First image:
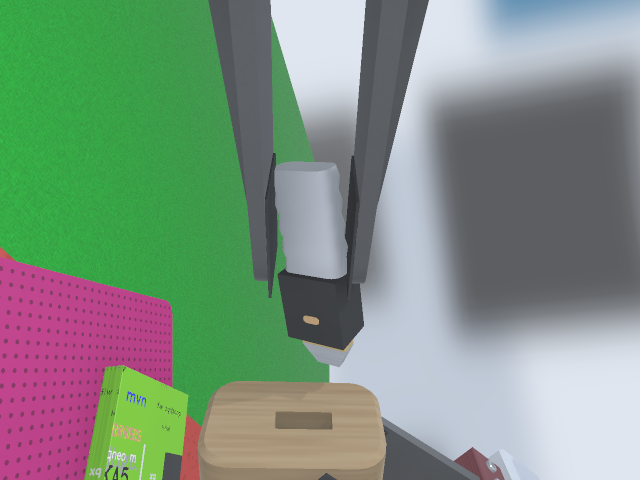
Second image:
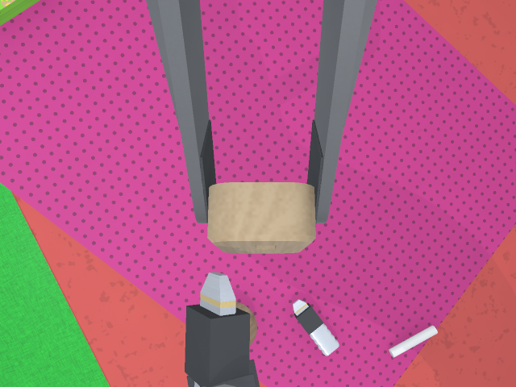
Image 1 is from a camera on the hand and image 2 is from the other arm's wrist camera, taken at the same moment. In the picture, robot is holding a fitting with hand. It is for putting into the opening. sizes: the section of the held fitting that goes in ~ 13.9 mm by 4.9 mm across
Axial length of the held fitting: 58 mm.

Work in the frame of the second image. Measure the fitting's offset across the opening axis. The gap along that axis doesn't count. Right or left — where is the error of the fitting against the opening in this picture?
Left
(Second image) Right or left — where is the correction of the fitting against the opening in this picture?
Right
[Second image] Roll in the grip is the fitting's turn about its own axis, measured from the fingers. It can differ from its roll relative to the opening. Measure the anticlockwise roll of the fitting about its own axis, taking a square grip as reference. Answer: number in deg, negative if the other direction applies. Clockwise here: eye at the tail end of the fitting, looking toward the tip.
-31
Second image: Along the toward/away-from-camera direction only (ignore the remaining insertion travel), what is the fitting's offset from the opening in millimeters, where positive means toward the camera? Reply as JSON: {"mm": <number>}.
{"mm": 6.7}
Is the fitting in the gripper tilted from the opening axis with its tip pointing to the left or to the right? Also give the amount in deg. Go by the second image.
0 degrees
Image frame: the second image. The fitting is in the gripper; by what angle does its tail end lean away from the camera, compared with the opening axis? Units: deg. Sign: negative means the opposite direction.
10
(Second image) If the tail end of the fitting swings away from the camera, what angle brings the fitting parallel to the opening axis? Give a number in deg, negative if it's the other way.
-10
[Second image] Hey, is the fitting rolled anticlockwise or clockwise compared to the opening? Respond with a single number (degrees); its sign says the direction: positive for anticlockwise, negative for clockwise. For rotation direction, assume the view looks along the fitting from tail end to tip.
-32
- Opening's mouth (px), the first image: (303, 420)
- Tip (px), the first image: (330, 361)
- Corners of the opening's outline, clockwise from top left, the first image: (275, 411), (331, 412), (332, 429), (274, 428)
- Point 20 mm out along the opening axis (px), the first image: (306, 359)
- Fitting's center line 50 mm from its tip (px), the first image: (307, 197)
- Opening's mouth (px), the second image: (266, 247)
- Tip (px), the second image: (217, 273)
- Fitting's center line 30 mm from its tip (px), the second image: (215, 377)
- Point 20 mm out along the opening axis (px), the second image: (266, 312)
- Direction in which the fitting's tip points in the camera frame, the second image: [0.02, -1.00, 0.06]
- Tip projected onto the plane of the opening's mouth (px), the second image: (218, 245)
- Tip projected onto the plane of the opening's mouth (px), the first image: (329, 384)
